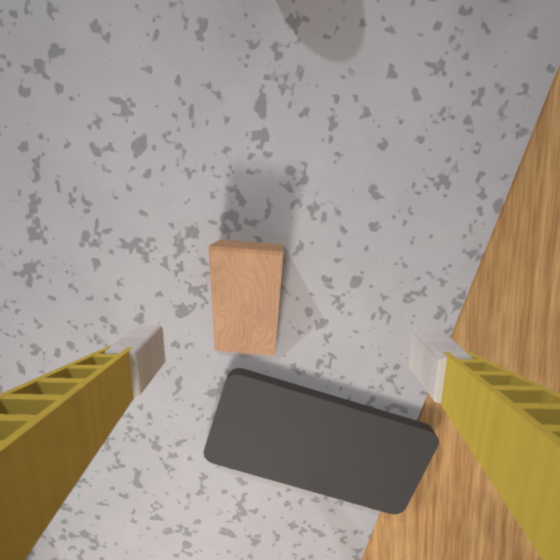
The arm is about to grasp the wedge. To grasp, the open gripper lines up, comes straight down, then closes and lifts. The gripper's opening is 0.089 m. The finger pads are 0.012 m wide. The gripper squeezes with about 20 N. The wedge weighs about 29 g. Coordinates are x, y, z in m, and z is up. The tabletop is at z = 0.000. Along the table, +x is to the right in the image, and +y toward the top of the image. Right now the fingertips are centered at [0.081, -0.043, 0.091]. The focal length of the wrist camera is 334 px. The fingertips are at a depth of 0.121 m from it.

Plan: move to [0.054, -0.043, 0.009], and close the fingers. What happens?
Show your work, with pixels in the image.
Open fingertips: [168, 287] and [315, 289]
Their height above the table: 0.009 m
Way in: clear.
The fingers overlap it by 0.014 m from their tips.
Width at the pads: 0.039 m
Once gripped, the pads press on it head-on.
Weight: about 29 g
Center of mass: [247, 287], 0.001 m horizontally from the middle of where it's gripped
The pads can hold that.
Answer: It's held firmly, and lifts cleanly.
